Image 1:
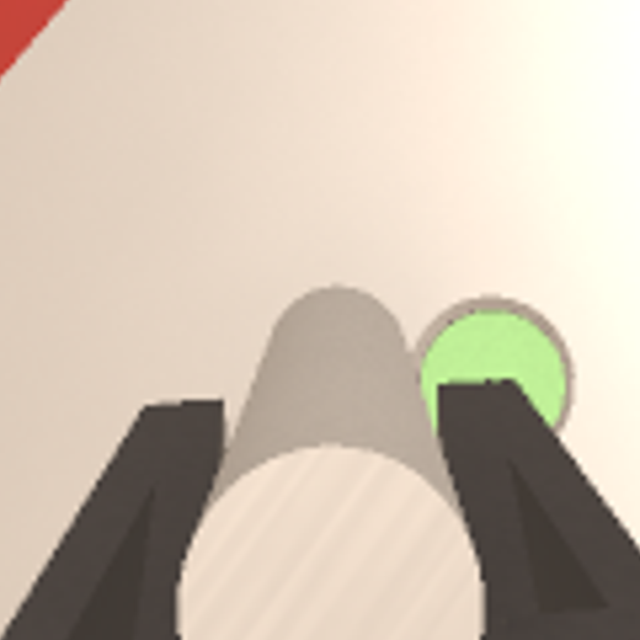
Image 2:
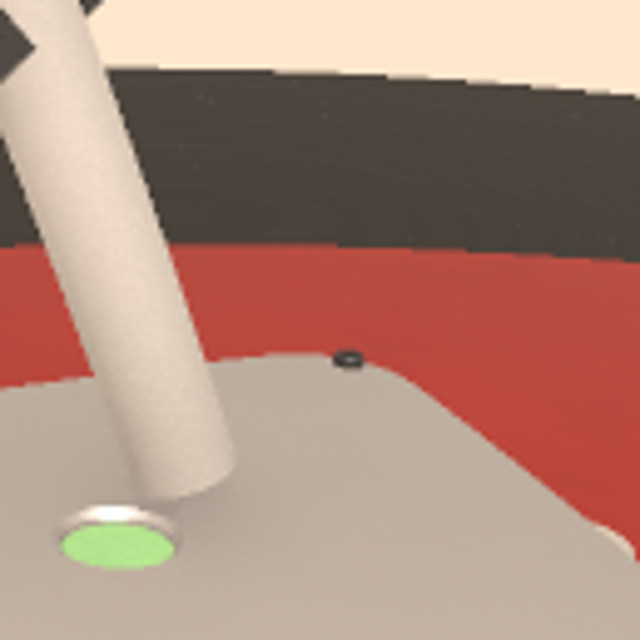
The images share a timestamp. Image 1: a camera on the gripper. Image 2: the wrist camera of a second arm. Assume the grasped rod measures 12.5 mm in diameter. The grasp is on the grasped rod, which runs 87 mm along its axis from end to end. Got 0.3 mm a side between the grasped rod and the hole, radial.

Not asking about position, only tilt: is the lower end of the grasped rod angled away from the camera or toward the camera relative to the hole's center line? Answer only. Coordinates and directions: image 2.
Away
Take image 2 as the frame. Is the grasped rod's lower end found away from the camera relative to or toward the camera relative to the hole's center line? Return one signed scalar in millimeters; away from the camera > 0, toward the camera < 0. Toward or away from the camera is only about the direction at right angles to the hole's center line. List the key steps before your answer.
Lower end at (185, 471), hole at (117, 536)
Gap along the axis ≈ 3.5 mm
Pushed straight in, it lands at (183, 497)
Its miss has a component of 42.8 px away from the camera
Scale that way ≈ 3.88 px/mm
Offset = 42.8 / 3.88 = 11.0 mm
Final answer: 11.0
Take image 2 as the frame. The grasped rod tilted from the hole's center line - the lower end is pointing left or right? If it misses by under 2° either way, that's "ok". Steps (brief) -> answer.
Lower end at (185, 471)
50 mm back along its center line: (45, 83)
If it were straight, that would be at (207, 61)
The difference has a component of 160.6 px left
At about 9.58 px/mm, that's 160.6 / 9.58 = 16.8 mm
Its tail end leans asin(16.8 / 50) = 20° that way, so its lower end points right
Final answer: Right
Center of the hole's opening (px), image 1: (490, 381)
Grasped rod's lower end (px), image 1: (337, 359)
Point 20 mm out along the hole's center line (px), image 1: (462, 338)
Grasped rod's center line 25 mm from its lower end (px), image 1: (336, 397)
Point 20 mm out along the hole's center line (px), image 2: (123, 376)
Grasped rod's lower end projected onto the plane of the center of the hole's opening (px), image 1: (344, 366)
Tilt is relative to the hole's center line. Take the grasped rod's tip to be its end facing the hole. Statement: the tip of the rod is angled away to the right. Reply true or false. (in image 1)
false
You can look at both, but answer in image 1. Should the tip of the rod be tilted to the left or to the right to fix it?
The tip should be tilted to the right.
